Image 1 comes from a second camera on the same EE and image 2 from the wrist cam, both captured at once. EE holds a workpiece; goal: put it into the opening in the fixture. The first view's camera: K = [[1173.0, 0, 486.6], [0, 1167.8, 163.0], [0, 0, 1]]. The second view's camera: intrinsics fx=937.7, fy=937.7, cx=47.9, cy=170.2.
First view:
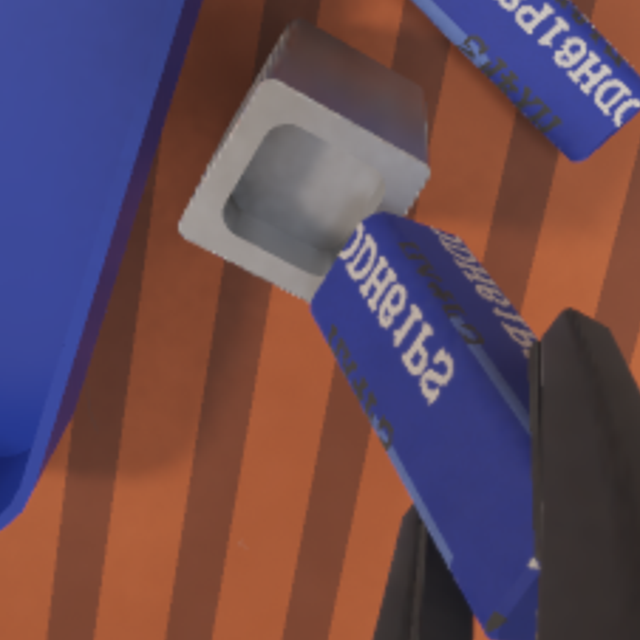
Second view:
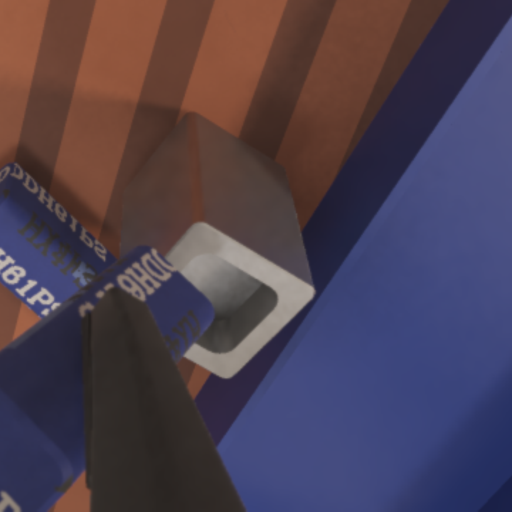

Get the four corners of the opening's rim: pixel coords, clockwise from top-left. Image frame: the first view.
(277, 114), (394, 179), (329, 284), (213, 223)
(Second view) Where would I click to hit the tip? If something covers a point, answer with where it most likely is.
(152, 306)
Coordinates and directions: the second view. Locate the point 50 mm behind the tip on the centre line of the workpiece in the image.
(25, 427)
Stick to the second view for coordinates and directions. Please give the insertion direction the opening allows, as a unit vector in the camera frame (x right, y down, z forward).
[0.10, -0.50, 0.86]
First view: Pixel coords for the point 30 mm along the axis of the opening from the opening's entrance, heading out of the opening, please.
(285, 278)
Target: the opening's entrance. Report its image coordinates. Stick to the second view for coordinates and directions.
(213, 305)
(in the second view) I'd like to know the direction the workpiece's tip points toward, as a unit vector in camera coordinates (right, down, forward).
[0.46, -0.22, 0.86]
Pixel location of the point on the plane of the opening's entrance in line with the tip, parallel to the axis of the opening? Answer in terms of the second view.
(152, 271)
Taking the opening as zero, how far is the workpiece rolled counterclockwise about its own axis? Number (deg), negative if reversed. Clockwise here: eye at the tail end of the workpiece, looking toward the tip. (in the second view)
0
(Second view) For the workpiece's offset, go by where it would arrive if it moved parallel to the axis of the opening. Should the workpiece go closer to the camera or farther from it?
Farther
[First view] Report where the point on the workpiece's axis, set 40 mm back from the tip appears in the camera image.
(506, 457)
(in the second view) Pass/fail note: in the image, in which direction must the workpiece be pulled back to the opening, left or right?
Right
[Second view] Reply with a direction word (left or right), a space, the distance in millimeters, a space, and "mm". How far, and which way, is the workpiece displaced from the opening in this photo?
left 12.0 mm
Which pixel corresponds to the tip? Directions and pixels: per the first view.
(386, 274)
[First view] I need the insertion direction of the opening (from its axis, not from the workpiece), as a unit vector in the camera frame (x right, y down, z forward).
[-0.07, -0.31, 0.95]
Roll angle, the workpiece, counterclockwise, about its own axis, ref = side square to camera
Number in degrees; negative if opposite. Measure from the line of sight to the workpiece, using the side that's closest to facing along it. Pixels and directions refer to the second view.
4
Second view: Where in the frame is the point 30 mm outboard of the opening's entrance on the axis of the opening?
(223, 411)
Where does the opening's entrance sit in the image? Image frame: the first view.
(303, 201)
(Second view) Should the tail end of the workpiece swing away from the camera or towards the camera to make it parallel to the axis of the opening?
away
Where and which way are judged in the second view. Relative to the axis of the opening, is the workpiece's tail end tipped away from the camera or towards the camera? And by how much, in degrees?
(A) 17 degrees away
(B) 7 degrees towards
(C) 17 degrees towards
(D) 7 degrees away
C
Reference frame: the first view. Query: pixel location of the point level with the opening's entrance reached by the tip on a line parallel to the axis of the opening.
(387, 245)
